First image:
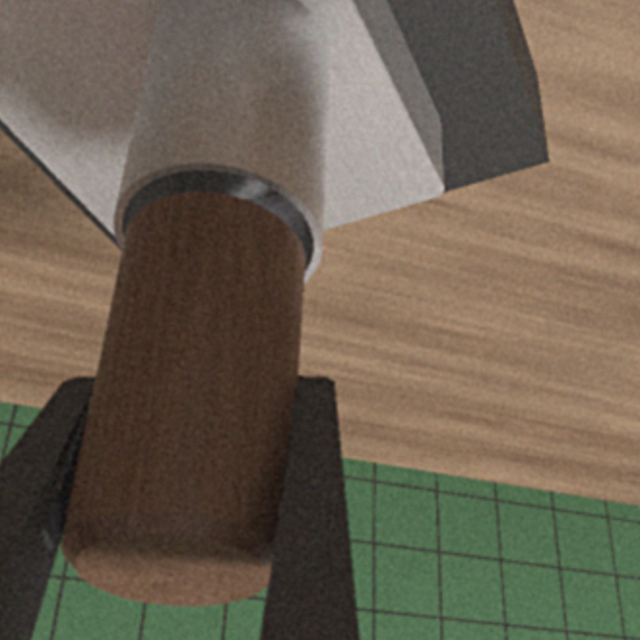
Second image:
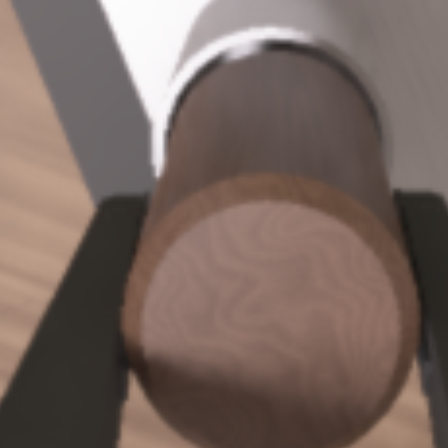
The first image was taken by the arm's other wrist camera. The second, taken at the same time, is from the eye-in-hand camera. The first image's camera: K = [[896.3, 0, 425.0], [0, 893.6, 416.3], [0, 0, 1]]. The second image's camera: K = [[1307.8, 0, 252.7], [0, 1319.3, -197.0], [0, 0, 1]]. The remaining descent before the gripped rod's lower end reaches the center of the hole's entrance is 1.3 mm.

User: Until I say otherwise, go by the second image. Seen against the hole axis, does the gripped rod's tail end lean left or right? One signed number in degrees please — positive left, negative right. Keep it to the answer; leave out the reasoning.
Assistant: 0
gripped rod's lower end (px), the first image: (217, 247)
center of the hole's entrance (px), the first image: (219, 241)
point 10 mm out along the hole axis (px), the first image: (213, 289)
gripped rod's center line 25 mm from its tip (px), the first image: (200, 376)
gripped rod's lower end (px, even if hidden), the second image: (274, 151)
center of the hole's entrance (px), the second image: (273, 148)
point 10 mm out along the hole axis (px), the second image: (272, 171)
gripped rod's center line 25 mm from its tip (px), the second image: (273, 216)
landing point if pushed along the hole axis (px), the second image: (274, 148)
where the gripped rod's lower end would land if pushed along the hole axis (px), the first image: (218, 241)
